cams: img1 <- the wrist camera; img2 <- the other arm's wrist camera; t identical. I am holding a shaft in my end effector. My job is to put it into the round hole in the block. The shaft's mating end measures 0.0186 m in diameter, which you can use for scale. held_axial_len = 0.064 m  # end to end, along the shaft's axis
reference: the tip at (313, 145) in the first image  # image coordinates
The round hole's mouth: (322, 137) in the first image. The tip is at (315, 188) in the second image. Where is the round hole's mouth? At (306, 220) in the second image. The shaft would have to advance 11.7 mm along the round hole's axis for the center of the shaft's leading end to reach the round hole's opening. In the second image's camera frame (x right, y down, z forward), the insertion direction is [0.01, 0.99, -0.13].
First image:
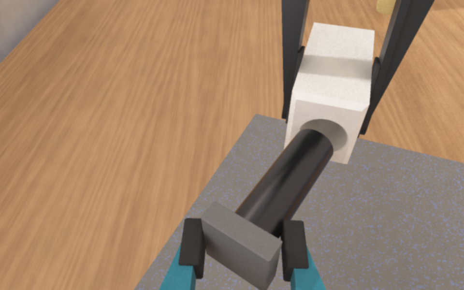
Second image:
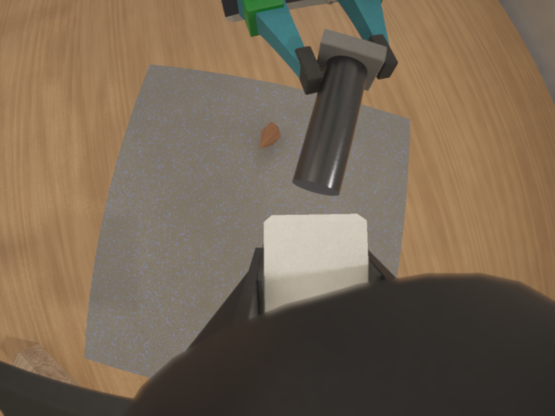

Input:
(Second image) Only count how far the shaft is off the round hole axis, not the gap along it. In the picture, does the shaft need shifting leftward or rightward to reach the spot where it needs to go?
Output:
It needs shifting leftward.
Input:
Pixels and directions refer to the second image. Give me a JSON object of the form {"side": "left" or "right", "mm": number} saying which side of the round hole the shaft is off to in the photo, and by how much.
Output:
{"side": "right", "mm": 4}
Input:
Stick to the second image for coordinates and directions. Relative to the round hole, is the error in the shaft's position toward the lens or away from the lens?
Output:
Toward the lens
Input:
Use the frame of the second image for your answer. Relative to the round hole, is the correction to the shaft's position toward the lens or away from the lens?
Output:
Away from the lens
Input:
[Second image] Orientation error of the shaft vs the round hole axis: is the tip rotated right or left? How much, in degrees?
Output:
left, 17°
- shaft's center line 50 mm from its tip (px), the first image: (254, 227)
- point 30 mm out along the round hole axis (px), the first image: (312, 186)
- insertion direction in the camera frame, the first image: [0.31, -0.71, 0.64]
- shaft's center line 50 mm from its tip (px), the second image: (344, 78)
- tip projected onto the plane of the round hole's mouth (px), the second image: (316, 219)
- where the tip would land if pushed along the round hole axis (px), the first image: (317, 128)
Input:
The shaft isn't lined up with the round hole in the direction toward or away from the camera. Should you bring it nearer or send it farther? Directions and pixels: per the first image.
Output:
Farther
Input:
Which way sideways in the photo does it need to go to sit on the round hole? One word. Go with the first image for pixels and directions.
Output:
right
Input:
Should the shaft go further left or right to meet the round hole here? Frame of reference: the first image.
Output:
right
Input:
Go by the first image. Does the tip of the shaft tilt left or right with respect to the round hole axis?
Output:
right
